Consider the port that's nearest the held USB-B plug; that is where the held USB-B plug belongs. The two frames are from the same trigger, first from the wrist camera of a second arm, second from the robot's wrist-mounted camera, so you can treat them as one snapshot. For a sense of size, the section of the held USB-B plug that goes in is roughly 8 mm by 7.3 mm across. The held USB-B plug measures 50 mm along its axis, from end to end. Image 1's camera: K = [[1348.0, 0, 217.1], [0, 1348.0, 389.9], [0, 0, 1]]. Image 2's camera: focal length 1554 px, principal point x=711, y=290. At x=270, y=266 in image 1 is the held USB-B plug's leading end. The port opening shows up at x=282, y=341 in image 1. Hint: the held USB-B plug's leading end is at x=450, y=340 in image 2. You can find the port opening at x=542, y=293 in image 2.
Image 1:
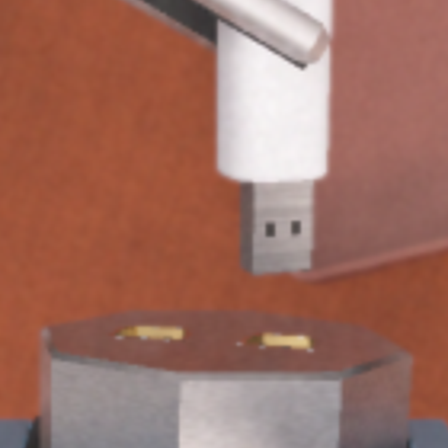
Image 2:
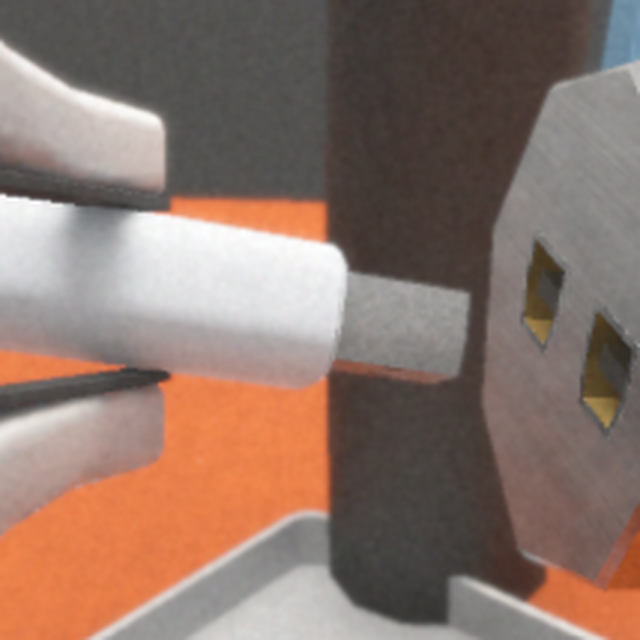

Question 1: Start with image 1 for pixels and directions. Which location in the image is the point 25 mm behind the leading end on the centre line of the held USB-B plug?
x=273, y=68

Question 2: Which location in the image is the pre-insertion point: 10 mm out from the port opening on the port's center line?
x=285, y=262

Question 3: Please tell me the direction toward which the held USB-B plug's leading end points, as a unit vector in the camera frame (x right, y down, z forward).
[0.00, 0.95, 0.31]

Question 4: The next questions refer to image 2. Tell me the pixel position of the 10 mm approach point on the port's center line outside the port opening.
x=438, y=286

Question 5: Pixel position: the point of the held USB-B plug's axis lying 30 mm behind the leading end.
x=102, y=285

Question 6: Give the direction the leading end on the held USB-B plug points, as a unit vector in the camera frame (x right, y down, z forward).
[0.85, 0.16, 0.50]

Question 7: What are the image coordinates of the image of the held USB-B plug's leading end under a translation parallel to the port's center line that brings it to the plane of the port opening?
x=541, y=345

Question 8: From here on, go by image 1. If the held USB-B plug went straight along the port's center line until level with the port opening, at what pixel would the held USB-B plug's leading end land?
x=267, y=334

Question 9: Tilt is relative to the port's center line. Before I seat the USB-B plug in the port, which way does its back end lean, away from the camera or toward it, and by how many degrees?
Toward the camera, by 6 degrees.

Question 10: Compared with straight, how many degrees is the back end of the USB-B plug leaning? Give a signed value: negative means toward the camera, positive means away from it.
-6°

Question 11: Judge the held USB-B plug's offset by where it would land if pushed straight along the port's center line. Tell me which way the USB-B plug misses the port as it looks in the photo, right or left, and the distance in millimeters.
Left, 1.9 millimeters

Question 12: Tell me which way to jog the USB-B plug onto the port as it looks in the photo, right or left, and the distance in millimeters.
Right, 1.9 millimeters

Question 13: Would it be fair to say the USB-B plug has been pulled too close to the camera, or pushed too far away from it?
pushed

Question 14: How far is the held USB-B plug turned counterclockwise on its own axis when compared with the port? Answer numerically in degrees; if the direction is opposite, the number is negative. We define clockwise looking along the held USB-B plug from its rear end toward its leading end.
33

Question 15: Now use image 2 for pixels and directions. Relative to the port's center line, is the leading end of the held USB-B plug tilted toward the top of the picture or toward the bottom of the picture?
Down

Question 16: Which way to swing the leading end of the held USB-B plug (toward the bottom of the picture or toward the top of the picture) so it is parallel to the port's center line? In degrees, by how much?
Up, 5°

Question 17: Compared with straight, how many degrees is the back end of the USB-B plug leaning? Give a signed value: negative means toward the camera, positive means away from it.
-3°

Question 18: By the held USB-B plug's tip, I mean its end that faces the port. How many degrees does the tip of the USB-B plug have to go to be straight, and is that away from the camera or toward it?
3°, toward the camera
